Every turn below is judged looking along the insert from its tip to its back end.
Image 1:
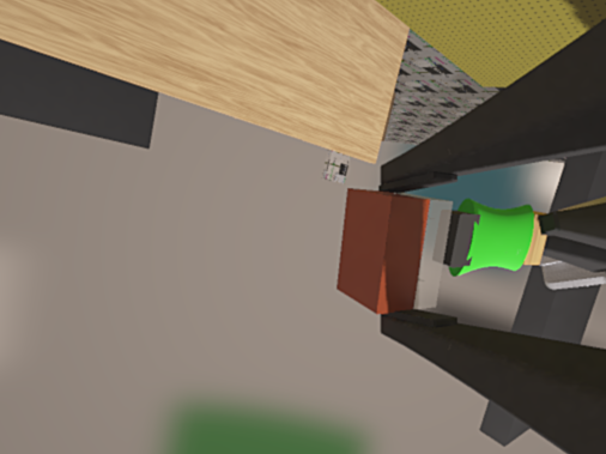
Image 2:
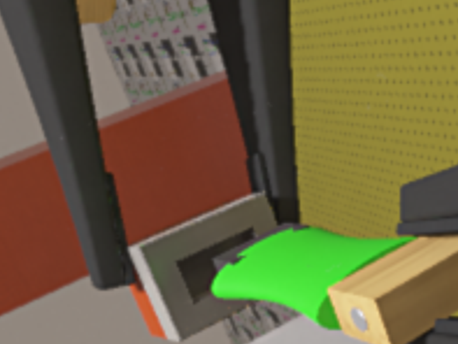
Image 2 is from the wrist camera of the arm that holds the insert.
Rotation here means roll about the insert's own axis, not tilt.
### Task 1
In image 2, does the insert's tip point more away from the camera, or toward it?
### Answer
away

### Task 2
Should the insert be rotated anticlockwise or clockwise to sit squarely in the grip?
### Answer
anticlockwise
